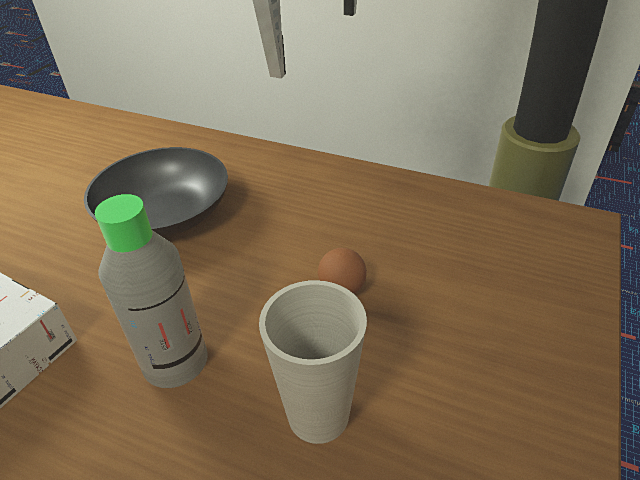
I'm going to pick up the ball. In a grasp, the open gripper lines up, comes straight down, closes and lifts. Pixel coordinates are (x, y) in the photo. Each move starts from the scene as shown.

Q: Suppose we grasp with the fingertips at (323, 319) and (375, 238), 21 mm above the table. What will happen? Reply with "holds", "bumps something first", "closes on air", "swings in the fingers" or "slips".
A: holds

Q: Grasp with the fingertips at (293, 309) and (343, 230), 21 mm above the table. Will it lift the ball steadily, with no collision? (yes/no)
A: no

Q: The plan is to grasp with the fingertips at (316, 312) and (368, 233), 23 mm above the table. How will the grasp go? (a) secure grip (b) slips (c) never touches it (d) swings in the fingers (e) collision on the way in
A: a

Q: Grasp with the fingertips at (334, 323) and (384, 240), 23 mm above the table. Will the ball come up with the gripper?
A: No

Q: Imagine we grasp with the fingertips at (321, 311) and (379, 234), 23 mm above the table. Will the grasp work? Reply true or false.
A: true

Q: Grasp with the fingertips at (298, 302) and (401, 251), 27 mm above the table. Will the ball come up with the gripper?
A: No.
